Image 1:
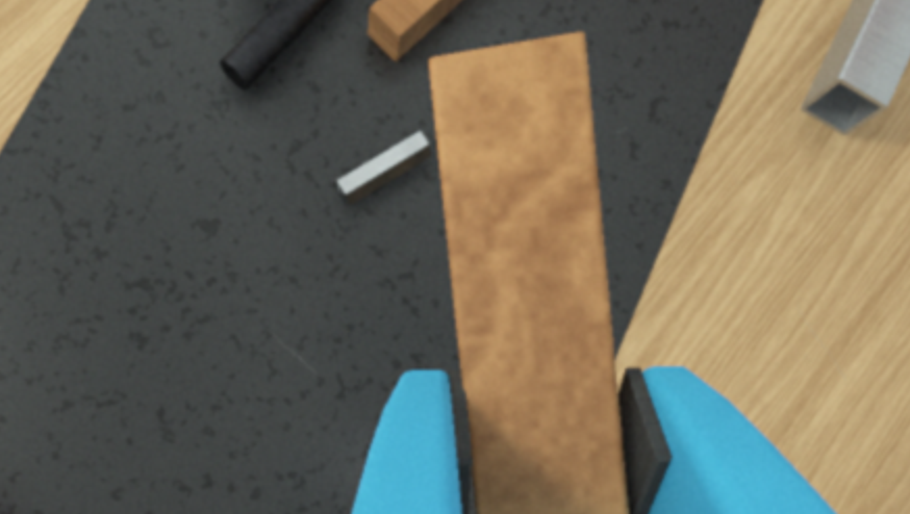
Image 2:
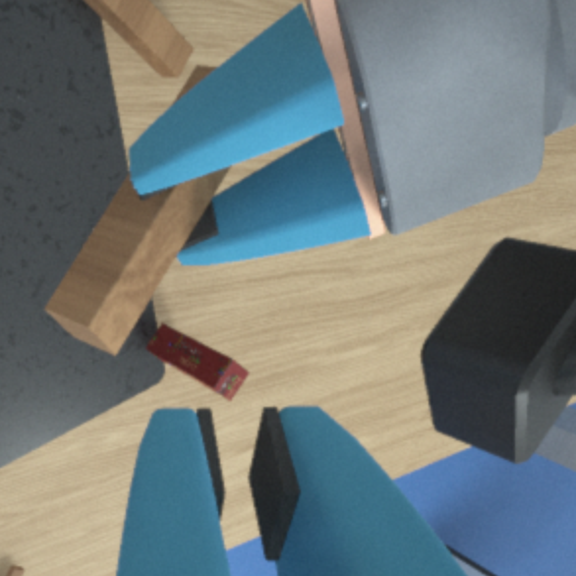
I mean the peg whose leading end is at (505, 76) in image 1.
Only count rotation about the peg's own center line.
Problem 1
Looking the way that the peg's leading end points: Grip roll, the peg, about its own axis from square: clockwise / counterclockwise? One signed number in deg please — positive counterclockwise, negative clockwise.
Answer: 7

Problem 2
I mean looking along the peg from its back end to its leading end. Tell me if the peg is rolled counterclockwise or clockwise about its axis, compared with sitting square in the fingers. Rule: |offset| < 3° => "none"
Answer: Counterclockwise

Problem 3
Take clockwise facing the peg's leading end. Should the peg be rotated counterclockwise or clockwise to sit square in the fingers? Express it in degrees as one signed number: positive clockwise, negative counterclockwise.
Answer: -7
